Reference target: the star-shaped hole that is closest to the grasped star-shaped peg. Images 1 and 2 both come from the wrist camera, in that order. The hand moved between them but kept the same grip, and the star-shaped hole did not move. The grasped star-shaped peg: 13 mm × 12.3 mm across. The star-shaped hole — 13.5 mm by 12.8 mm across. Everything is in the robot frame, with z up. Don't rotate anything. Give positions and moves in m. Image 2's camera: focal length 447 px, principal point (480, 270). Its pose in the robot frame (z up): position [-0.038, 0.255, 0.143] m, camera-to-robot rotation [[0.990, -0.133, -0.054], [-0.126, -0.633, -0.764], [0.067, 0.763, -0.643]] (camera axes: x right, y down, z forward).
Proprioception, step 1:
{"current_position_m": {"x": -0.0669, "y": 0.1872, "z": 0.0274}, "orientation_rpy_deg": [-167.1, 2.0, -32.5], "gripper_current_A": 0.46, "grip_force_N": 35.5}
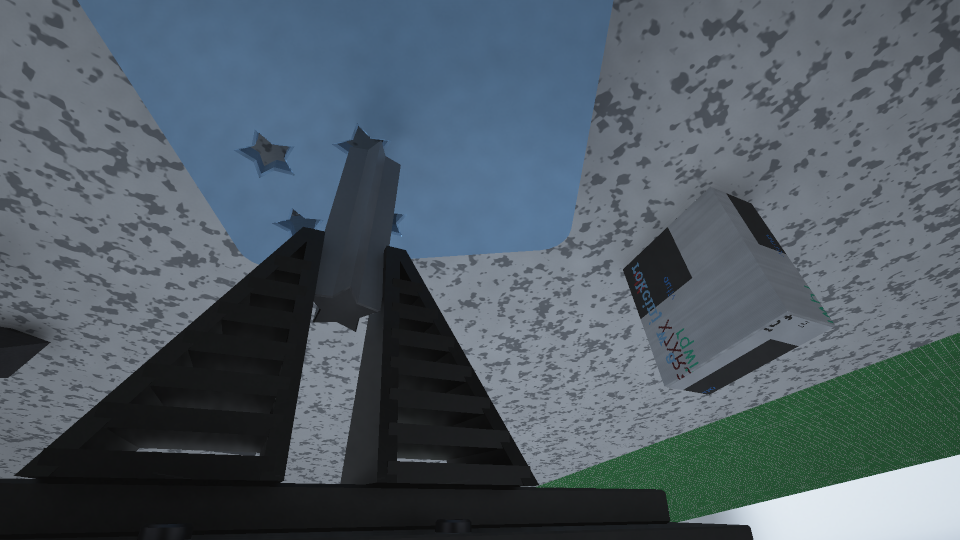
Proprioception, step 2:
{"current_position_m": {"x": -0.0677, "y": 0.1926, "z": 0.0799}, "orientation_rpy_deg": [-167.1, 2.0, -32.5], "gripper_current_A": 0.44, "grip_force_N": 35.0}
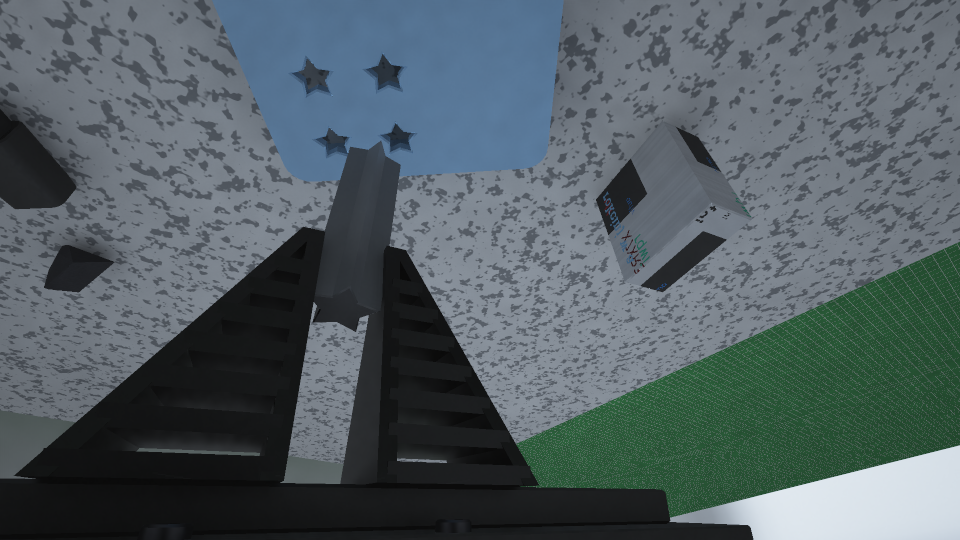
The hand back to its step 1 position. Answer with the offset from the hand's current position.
{"x": 0.0008, "y": -0.0054, "z": -0.0525}
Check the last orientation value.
[-167.1, 2.0, -32.5]
